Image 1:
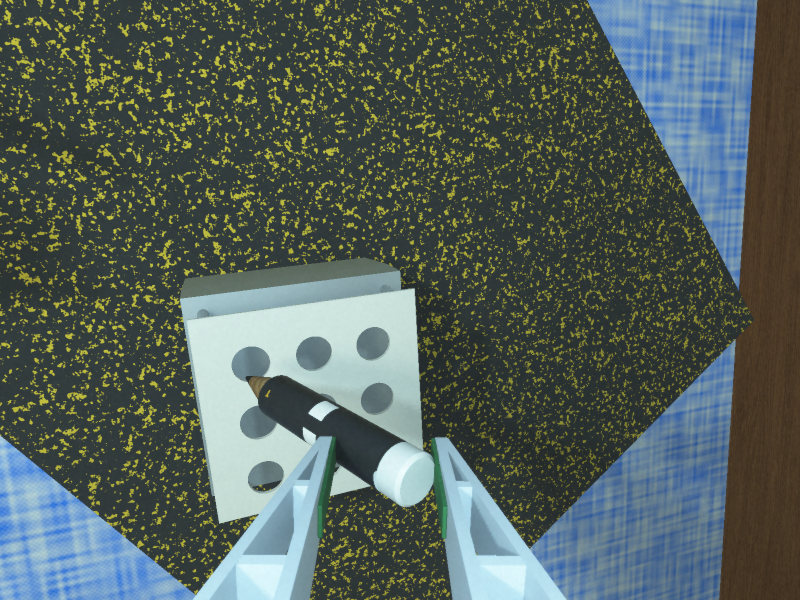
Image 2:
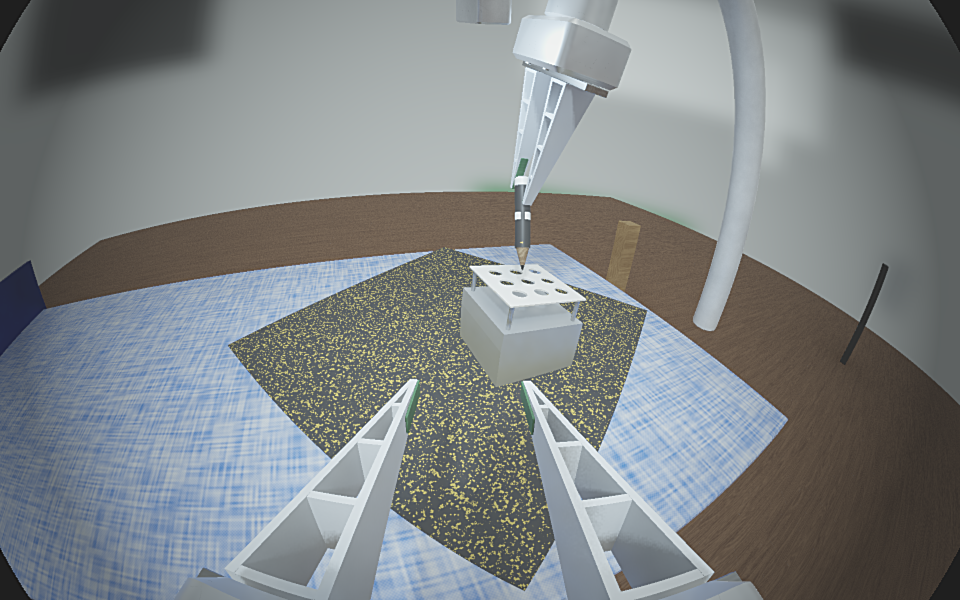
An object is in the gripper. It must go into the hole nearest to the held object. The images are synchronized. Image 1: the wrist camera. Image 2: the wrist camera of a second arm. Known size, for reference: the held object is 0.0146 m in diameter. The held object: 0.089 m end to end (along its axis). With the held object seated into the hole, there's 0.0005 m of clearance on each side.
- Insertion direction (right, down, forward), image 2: [-0.14, 0.89, 0.44]
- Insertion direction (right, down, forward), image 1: [-0.33, -0.22, 0.92]
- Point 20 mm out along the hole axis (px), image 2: (523, 274)
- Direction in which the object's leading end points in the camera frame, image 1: [-0.68, -0.20, 0.70]
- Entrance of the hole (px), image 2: (519, 293)
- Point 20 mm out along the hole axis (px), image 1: (255, 381)
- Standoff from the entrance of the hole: 26 mm
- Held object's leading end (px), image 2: (522, 270)
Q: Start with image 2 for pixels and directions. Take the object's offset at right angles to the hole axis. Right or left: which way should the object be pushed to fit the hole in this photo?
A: It should be pushed to the right.
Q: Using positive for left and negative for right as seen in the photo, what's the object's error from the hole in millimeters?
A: +2 mm
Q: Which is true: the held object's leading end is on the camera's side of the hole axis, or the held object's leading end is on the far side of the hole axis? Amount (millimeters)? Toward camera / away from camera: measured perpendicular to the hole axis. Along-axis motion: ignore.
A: 5 mm to the camera's side
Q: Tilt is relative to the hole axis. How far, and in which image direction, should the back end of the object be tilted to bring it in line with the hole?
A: 11° to the right
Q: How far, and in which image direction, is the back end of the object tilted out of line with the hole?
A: 11° to the left
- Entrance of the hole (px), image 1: (251, 364)
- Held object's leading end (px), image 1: (247, 377)
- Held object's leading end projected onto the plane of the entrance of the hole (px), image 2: (517, 295)
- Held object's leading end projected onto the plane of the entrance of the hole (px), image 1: (242, 355)
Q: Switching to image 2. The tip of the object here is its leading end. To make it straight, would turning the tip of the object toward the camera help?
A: No
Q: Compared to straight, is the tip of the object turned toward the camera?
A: Yes
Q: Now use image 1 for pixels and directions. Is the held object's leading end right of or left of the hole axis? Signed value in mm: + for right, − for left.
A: -2
